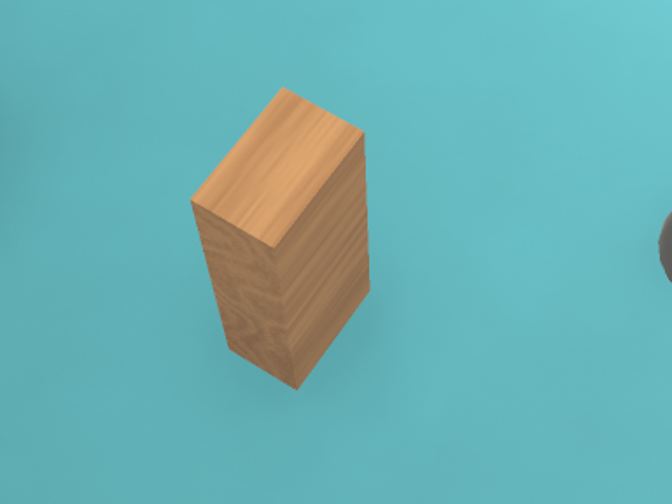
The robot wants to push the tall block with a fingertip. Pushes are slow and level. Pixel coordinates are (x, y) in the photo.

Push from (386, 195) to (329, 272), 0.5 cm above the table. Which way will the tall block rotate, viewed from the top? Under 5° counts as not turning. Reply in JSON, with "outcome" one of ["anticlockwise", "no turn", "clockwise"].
{"outcome": "no turn"}
